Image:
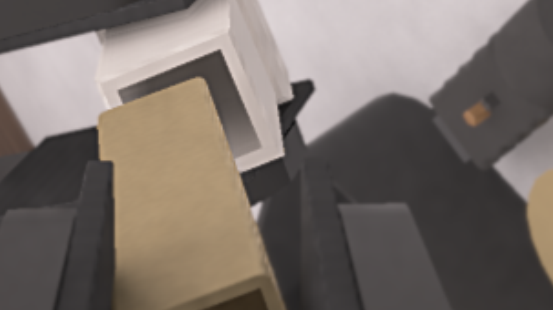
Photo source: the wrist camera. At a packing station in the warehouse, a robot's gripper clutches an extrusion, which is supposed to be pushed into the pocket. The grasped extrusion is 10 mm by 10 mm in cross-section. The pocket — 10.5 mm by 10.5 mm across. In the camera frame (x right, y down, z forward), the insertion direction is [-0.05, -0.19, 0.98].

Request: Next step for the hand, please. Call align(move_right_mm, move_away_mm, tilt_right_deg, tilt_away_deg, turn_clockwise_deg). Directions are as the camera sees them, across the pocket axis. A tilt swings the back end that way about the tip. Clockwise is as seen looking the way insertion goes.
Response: align(1.8, 0.7, -4, 2, -3)
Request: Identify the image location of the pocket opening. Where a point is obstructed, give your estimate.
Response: (190, 119)
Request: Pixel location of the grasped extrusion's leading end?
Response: (168, 146)
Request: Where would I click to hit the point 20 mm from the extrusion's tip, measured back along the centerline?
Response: (183, 219)
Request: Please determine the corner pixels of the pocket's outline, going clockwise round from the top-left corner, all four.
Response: (116, 90), (220, 48), (262, 147), (160, 188)
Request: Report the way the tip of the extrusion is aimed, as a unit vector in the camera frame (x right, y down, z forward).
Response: [-0.13, -0.15, 0.98]
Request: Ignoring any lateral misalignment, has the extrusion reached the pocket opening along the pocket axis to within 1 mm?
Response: No
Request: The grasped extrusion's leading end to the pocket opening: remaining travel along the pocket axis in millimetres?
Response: 10.4 mm
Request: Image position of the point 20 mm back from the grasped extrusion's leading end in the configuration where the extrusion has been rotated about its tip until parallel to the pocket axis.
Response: (163, 229)
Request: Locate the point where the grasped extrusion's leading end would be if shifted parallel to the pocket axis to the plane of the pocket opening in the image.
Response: (170, 111)
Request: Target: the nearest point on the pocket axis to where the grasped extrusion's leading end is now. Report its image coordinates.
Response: (189, 154)
